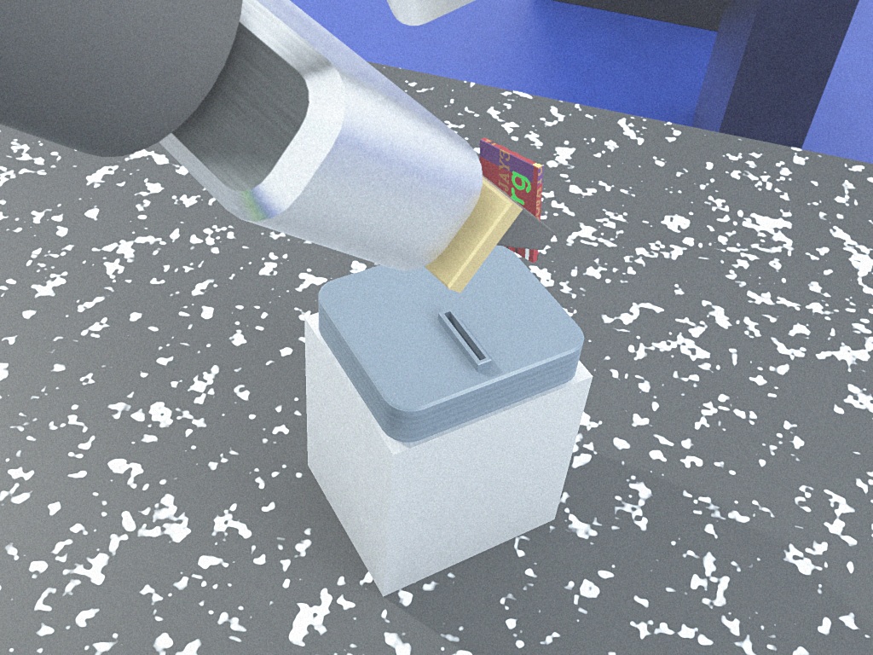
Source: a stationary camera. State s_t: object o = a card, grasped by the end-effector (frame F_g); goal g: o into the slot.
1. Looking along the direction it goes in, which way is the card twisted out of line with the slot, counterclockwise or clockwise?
It's twisted 12° counterclockwise out of line.
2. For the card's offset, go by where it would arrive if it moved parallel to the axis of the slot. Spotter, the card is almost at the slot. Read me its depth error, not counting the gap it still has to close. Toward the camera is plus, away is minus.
+4 mm
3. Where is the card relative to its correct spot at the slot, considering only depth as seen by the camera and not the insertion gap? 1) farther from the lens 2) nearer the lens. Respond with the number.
2
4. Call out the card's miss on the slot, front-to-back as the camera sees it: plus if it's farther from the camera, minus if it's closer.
-4 mm
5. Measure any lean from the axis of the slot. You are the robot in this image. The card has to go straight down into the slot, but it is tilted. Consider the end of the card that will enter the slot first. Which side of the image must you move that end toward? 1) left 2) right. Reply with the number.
1
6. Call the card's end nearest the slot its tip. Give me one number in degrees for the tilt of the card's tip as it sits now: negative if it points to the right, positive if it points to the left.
-6°
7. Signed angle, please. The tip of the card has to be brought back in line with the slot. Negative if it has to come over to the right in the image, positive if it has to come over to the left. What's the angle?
6°
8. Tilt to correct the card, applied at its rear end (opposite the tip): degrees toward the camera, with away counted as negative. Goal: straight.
8°
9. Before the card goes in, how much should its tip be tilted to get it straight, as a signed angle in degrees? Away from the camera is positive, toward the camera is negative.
+8°
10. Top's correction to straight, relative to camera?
8° toward the camera.
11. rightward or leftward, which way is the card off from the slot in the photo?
rightward
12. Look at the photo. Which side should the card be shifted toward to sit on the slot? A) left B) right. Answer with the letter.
A
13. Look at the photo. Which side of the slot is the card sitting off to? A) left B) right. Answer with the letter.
B
